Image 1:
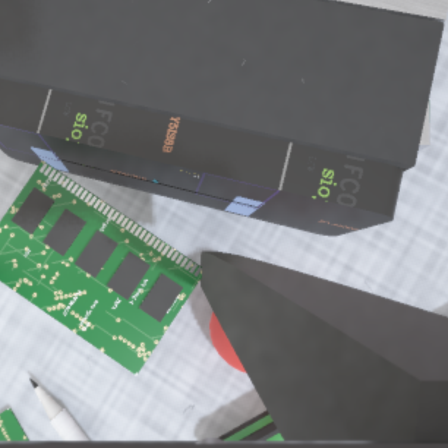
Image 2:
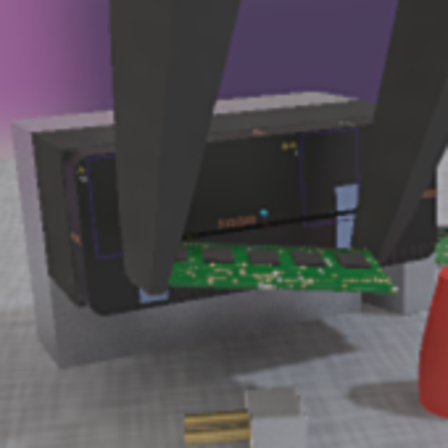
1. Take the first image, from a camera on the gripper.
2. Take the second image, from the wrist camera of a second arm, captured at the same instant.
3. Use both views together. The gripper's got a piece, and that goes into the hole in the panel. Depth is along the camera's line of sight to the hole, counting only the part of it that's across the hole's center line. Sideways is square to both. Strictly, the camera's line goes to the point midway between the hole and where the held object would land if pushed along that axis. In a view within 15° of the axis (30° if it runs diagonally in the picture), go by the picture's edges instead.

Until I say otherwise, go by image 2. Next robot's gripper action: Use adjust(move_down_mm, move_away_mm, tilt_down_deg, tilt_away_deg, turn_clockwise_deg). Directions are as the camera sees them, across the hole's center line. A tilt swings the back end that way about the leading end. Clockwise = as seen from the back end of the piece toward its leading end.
adjust(-7.6, 5.4, -10, 16, -6)
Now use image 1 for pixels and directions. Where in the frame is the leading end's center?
[123, 214]
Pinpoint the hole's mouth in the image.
[155, 182]
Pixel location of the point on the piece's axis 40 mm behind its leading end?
[61, 305]
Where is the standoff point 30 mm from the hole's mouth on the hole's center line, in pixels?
[134, 263]
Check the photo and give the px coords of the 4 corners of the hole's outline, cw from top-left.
[62, 159], [254, 206], [253, 206], [63, 161]
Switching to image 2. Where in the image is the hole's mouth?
[265, 224]
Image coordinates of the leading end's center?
[258, 247]
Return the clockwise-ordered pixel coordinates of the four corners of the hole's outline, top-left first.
[166, 236], [355, 208], [355, 214], [167, 242]
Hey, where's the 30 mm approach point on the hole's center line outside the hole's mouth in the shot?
[304, 243]
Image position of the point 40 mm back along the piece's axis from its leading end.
[270, 281]
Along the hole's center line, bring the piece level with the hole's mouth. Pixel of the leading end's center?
[242, 238]
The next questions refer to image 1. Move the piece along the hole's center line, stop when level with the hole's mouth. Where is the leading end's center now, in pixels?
[133, 179]
